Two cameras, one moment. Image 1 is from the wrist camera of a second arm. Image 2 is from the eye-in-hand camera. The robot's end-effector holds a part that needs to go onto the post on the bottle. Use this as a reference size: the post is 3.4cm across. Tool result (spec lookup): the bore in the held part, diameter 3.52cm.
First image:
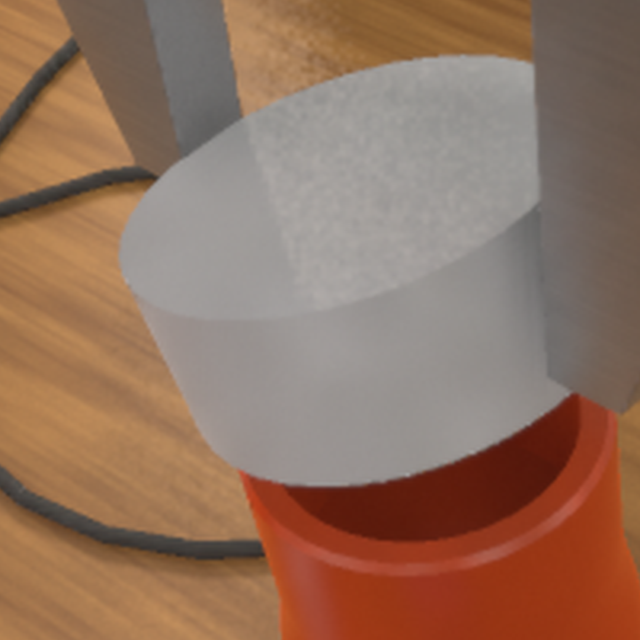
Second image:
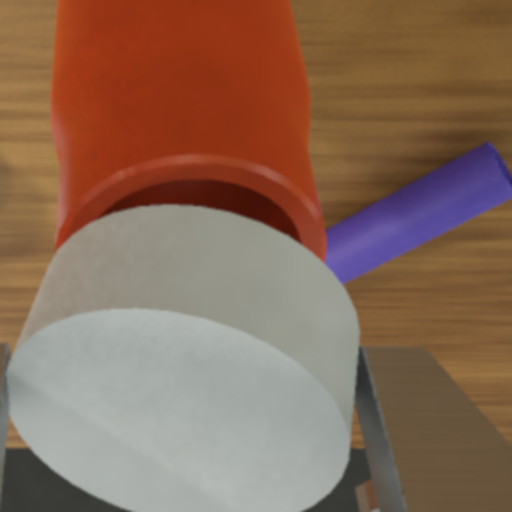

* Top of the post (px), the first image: (425,422)
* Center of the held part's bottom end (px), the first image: (408,342)
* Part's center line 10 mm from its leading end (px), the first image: (370,239)
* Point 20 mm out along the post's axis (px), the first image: (390,243)
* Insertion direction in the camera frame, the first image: [0.08, 0.59, 0.81]
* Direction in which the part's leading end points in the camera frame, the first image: [0.25, 0.69, 0.68]
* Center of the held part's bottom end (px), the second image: (196,324)
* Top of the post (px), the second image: (190,263)
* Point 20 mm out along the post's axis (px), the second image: (199,391)
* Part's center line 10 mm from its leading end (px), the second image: (180,390)
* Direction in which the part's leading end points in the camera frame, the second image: [0.24, -0.70, 0.67]
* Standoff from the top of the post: 9.9 mm
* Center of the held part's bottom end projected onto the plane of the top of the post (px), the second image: (192,265)
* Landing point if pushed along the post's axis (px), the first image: (424,425)
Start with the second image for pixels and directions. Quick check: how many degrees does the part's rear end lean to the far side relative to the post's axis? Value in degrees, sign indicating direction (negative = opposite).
-2.3
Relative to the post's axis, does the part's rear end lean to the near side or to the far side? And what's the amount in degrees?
2.3° to the near side
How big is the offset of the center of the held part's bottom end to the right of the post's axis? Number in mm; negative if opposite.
0.2
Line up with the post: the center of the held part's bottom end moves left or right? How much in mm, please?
0.2 mm left
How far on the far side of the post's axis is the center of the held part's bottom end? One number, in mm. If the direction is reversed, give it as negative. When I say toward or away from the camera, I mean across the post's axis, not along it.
0.3
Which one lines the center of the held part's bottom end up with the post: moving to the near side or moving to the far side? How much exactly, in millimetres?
0.3 mm to the near side
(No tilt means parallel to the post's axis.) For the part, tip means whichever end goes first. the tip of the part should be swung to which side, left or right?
left
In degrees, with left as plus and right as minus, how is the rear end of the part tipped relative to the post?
+13.5°
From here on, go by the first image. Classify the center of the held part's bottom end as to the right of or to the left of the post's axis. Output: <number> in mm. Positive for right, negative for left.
-0.1
